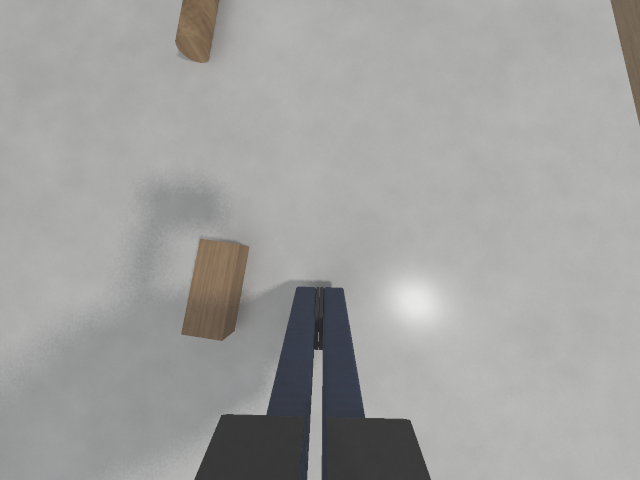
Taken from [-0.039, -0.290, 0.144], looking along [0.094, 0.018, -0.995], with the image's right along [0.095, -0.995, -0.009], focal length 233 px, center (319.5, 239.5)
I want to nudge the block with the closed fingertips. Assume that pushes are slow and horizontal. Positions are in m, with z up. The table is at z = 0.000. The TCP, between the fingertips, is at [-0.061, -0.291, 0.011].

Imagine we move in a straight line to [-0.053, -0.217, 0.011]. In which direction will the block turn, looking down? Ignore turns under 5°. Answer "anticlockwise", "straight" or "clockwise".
anticlockwise

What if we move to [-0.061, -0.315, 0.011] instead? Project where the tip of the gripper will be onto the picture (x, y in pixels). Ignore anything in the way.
[363, 305]
